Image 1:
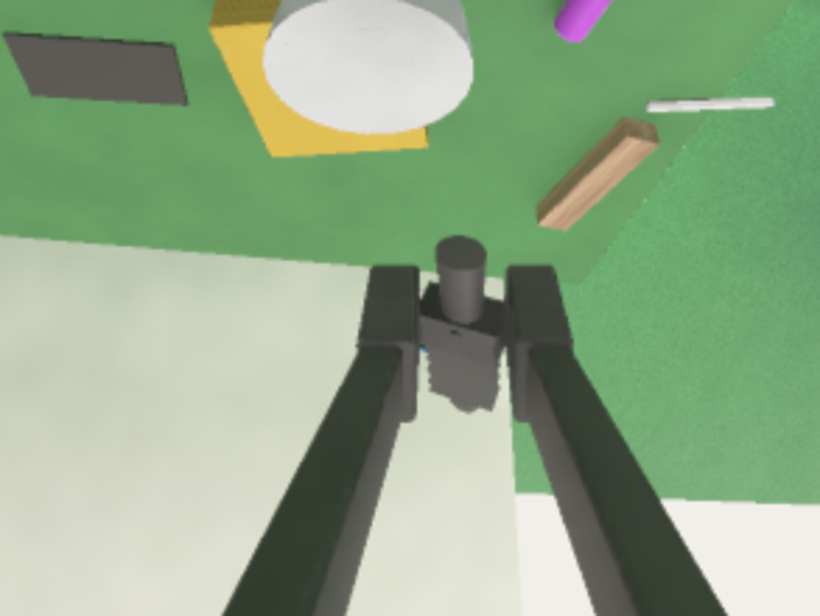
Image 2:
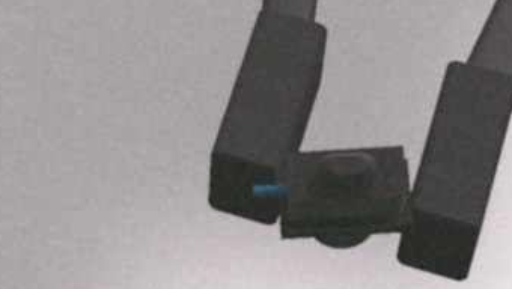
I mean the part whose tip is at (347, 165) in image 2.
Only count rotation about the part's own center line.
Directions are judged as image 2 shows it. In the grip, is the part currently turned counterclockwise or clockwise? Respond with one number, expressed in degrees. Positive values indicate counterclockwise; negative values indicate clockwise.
20
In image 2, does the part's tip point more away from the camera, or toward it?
toward
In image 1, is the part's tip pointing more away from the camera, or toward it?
away
